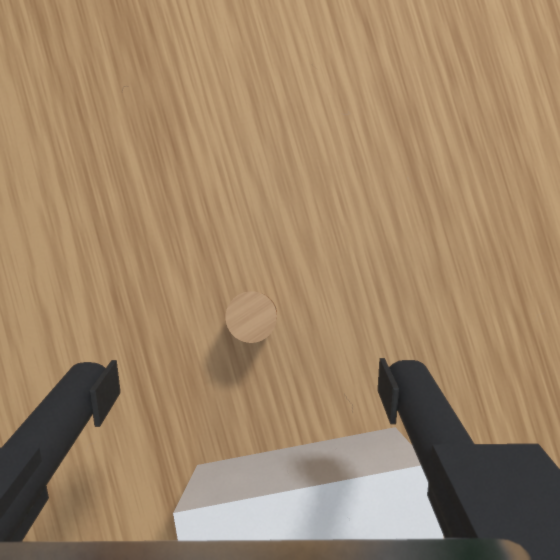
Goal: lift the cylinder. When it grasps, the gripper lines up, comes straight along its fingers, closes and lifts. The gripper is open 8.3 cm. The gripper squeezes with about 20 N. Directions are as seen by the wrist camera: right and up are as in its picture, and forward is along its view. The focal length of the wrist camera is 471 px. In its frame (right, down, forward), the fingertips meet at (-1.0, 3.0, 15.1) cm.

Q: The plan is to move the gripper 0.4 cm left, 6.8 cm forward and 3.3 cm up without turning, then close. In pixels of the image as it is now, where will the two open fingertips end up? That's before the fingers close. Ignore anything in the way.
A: (160, 274) and (339, 273)

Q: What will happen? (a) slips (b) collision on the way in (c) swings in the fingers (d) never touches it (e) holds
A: a

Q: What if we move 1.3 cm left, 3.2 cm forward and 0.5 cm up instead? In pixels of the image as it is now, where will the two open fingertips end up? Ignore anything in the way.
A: (114, 346) and (328, 344)

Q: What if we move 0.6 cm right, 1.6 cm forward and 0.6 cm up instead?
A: (150, 349) and (384, 347)

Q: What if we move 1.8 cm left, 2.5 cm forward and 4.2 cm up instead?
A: (94, 250) and (316, 249)

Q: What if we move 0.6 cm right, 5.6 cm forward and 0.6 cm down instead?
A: (177, 363) and (366, 361)

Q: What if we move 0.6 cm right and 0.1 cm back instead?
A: (137, 376) and (398, 374)

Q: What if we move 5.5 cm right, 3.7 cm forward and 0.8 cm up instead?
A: (287, 338) and (495, 336)

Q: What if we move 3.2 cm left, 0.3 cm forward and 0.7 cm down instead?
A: (23, 396) and (277, 394)
